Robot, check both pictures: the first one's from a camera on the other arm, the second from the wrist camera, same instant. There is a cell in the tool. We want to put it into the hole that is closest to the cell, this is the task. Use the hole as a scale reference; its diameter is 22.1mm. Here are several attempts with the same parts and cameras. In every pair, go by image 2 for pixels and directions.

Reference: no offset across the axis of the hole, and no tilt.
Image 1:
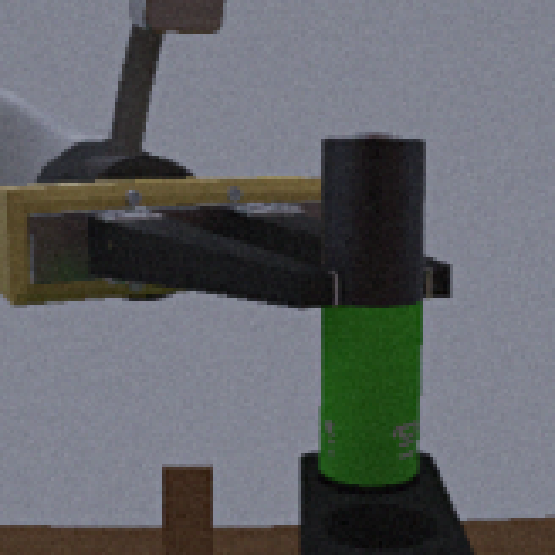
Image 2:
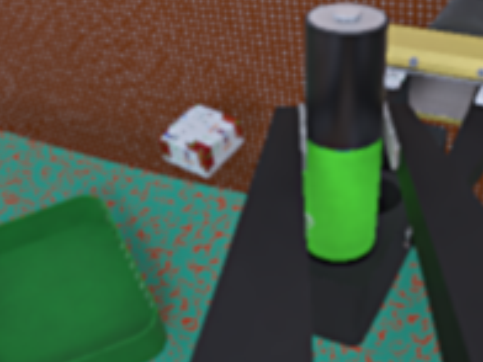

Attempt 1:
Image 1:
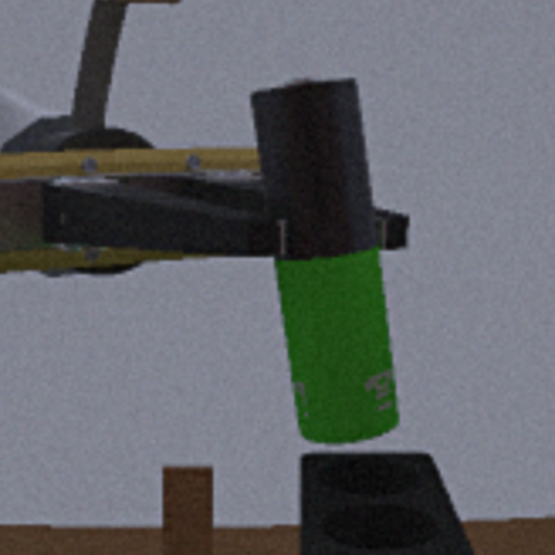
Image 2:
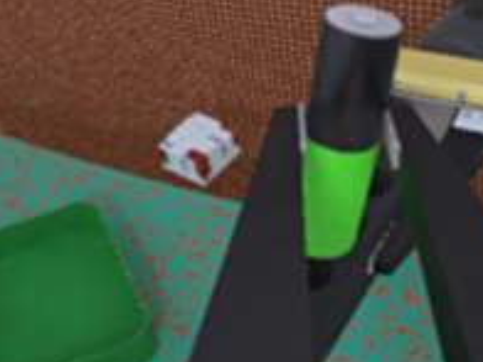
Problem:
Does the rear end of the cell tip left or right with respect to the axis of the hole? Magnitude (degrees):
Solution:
right, 8 degrees
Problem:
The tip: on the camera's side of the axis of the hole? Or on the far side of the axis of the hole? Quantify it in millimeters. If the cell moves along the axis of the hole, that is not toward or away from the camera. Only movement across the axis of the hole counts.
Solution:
far side, 2 mm
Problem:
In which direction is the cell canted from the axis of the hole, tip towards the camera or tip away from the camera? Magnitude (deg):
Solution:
away, 2 degrees
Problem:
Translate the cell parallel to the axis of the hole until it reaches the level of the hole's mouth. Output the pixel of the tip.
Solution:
(318, 265)

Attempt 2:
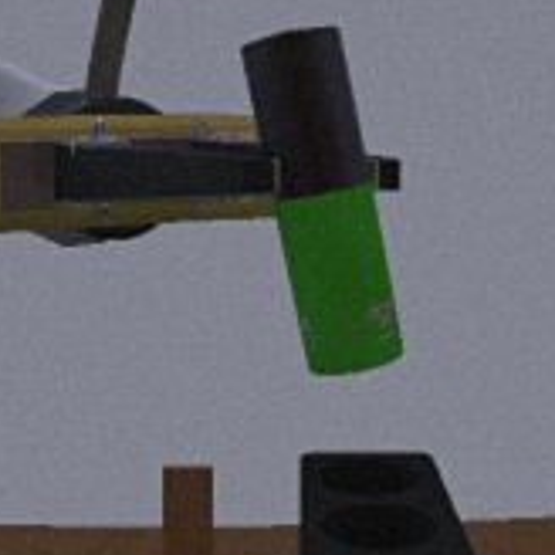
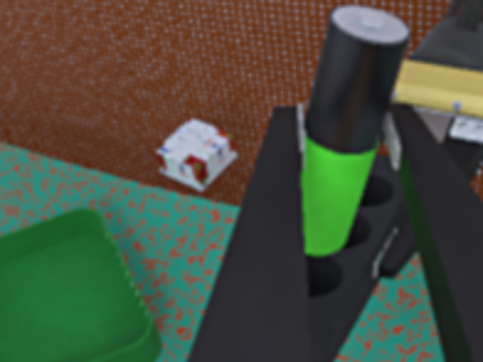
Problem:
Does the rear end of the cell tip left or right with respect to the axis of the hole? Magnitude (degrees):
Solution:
right, 11 degrees
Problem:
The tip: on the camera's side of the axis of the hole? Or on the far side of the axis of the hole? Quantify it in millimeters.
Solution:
camera's side, 6 mm
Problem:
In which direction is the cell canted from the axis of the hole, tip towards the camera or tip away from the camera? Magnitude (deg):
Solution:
away, 4 degrees
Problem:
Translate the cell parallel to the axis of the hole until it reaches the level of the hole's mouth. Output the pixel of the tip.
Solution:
(310, 287)
